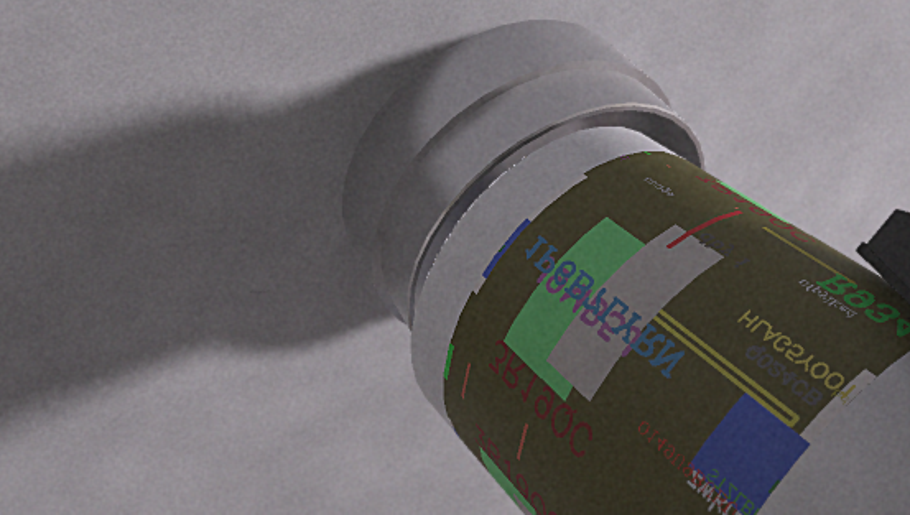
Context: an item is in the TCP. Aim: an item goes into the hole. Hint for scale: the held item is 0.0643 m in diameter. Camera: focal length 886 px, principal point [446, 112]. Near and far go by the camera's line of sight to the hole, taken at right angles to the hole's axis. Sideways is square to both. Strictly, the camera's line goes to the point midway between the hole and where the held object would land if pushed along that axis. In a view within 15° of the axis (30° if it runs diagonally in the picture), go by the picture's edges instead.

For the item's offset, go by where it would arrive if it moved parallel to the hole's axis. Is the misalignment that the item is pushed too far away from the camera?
No
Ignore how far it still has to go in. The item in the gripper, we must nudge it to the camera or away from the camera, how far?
Away from the camera, 15 mm.
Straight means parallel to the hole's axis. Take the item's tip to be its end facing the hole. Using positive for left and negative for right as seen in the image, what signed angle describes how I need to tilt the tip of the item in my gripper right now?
-10°
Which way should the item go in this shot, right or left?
It should go right.
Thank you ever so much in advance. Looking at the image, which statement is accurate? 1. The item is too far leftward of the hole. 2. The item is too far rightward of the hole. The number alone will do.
1
